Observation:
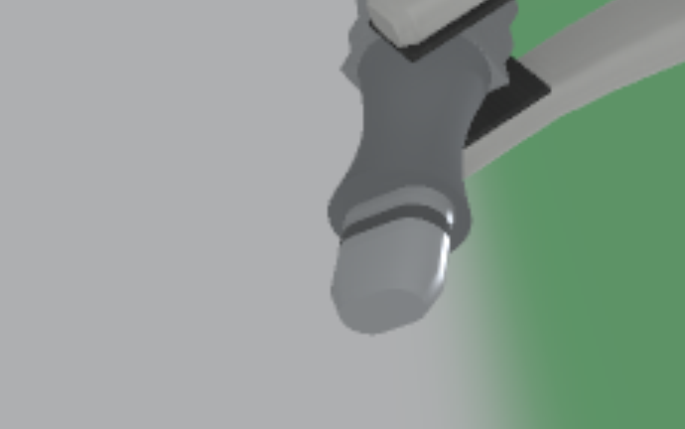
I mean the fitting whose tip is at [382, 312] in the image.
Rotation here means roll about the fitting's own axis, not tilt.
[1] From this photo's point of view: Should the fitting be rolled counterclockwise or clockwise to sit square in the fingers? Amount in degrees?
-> 19.6 deg clockwise
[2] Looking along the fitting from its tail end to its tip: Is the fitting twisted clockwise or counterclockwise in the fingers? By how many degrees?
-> 19.6 deg clockwise
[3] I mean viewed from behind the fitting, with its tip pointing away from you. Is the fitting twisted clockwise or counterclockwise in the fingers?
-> clockwise
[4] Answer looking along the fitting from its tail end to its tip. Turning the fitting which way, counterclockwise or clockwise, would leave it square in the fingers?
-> counterclockwise
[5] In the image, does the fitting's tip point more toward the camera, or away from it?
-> toward
